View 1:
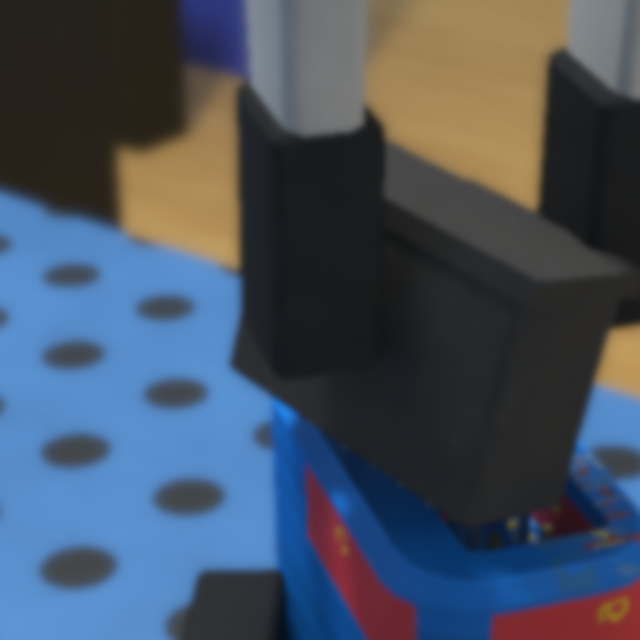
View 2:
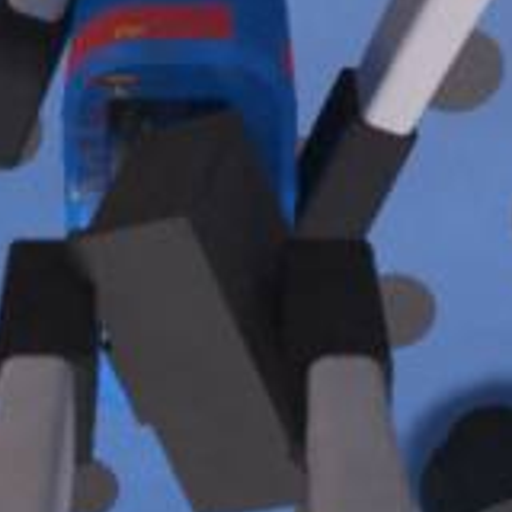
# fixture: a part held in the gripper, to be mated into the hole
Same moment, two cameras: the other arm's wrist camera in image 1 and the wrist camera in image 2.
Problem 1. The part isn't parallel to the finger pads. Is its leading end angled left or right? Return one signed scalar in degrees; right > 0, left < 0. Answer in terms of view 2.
14
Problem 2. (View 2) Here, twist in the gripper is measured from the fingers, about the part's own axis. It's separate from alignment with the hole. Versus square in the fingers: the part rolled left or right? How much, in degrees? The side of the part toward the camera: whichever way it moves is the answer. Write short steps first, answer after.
Across its leading end, its midline runs from [189, 259] to [296, 236]
Square in the fingers, that would run from [185, 240] to [300, 256]
So it's rolled about 23° left
=> 23 degrees left
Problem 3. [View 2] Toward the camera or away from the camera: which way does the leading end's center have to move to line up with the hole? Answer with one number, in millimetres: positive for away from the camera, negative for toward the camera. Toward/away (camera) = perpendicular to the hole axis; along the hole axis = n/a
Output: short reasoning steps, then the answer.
View 2: leading end at [242, 248], hole at [169, 231]
View 1: leading end at [387, 434], hole at [469, 448]
Let g be the gap along the axis, d the offset away from view 2's camera, and s the offset to the right in view 2
s ≈ 6.8 mm
In view 2 it looks 1.4 mm out along the axis: 0.55 g + 0.84 d - 0.03 s = 1.4
In view 1 it looks 1.0 mm out along the axis: 0.87 g + 0.45 d - 0.19 s = 1.0
Solving: g = 2.5 mm, d = 0.3 mm
=> -0.3
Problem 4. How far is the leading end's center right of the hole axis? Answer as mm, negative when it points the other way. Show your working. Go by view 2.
Leading end at [242, 248], hole at [169, 231]
Gap along the axis ≈ 2.4 mm
Pushed straight in, it lands at [241, 233]
Its miss has a component of 72.3 px right
Scale that way ≈ 10.68 px/mm
Offset = 72.3 / 10.68 = 6.8 mm
=> 6.8
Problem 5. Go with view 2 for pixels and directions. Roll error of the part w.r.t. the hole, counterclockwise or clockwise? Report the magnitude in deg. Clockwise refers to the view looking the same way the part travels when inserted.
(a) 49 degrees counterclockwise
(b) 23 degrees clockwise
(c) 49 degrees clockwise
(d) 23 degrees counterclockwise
d
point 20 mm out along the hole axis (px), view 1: [475, 213]
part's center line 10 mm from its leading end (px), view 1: [417, 315]
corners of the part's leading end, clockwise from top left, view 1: [222, 365], [323, 353], [564, 507], [464, 531]
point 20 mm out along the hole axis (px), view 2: [166, 362]
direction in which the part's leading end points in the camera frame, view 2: [0.24, -0.45, 0.86]
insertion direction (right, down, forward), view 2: [0.00, -0.46, 0.89]
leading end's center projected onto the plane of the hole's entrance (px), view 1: [387, 461]
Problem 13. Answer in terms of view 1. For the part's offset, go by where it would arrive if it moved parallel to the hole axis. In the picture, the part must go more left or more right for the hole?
More right
